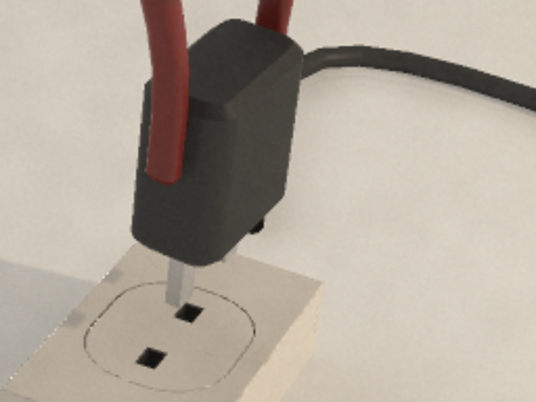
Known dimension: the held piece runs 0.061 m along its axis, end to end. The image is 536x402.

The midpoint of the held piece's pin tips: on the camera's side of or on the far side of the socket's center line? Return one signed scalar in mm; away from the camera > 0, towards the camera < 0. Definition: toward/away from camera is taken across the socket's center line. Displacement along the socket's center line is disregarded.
8.0
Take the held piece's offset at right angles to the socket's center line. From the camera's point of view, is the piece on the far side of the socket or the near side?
The far side
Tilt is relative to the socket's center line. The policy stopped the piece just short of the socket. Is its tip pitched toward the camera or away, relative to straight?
Its tip is pitched away from the camera.
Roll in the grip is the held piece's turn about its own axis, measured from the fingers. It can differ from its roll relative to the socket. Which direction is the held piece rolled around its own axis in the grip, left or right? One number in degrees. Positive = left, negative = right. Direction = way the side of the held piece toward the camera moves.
0
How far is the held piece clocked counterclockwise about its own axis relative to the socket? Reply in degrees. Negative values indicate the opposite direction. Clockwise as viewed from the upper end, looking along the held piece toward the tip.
-6
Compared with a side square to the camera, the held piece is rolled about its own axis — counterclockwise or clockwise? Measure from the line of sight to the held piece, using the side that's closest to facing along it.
clockwise
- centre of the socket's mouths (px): [170, 334]
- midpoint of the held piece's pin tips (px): [201, 277]
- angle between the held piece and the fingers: 0 degrees
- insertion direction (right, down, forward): [-0.07, 0.88, 0.47]
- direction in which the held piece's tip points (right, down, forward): [-0.06, 0.85, 0.52]
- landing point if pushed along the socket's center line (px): [196, 319]
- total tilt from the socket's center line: 4 degrees
